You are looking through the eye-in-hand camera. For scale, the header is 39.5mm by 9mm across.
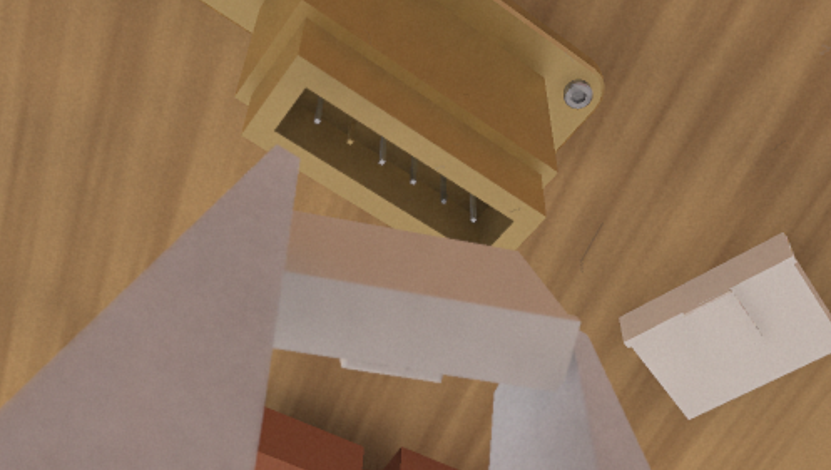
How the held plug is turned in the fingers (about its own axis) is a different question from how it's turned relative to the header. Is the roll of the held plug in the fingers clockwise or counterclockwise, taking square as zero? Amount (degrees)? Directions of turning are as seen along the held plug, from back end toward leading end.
counterclockwise, 22°
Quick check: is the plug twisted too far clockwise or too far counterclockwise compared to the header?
counterclockwise
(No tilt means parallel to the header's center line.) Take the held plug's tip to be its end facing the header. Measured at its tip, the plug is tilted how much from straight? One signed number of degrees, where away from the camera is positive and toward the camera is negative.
+19°
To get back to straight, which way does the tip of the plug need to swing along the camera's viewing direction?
Toward the camera
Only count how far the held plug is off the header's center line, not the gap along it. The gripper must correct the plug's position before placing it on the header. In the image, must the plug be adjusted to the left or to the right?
To the right
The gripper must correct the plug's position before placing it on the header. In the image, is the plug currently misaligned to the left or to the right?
To the left
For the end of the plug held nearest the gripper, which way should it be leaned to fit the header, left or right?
left
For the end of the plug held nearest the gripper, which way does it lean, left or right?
right
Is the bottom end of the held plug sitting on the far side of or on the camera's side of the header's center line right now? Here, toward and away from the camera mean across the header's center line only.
camera's side
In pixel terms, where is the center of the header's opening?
(397, 177)
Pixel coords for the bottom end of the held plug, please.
(374, 255)
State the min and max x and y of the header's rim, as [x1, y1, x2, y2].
[273, 87, 514, 258]
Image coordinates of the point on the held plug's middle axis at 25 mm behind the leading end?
(397, 315)
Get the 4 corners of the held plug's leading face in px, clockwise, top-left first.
(236, 199), (517, 250), (503, 307), (226, 260)
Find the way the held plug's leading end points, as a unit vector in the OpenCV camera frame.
[-0.15, -0.36, 0.92]
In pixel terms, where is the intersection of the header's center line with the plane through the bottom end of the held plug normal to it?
(391, 279)
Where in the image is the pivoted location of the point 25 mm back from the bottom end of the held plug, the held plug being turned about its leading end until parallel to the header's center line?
(365, 376)
